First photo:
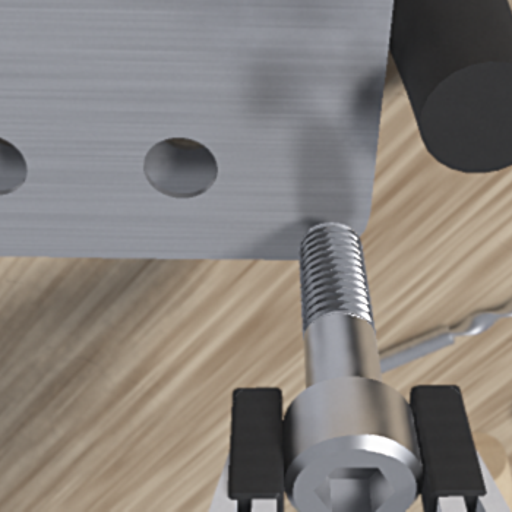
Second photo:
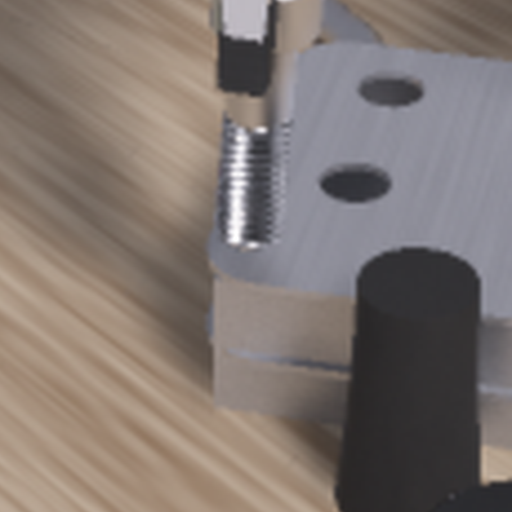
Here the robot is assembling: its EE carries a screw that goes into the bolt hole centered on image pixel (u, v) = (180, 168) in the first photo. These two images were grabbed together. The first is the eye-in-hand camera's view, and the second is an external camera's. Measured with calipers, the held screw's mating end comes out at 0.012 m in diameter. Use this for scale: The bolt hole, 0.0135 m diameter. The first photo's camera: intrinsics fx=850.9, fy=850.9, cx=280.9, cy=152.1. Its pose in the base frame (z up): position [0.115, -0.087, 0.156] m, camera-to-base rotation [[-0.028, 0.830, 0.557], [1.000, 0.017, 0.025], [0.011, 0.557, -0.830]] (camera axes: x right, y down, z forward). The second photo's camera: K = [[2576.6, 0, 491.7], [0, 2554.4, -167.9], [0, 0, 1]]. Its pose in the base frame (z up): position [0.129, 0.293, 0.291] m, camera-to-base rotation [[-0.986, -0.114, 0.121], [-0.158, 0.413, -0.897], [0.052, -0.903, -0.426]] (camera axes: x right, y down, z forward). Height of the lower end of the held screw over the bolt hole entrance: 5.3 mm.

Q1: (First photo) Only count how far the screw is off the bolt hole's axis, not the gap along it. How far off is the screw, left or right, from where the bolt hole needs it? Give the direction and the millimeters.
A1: 27.7 mm right
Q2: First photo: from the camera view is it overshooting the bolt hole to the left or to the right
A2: to the right
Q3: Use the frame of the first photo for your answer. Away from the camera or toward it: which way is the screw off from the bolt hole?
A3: away
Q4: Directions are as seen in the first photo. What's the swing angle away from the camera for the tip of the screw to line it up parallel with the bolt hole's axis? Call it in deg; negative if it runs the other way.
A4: -3
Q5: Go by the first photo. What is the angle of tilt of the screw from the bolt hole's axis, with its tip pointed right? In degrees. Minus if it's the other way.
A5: 0
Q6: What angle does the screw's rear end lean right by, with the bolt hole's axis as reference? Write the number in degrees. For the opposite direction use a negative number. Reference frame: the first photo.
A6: 0
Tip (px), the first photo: [330, 247]
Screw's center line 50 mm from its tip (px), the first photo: [352, 470]
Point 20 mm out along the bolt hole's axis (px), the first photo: [169, 239]
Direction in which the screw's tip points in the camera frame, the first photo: [-0.01, -0.51, 0.86]
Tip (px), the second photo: [247, 231]
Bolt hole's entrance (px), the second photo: [355, 182]
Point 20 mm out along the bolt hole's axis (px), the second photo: [358, 89]
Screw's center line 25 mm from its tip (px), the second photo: [257, 110]
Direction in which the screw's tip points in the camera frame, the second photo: [-0.11, 0.90, 0.43]
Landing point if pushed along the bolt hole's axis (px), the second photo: [247, 256]
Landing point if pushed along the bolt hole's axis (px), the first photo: [328, 228]
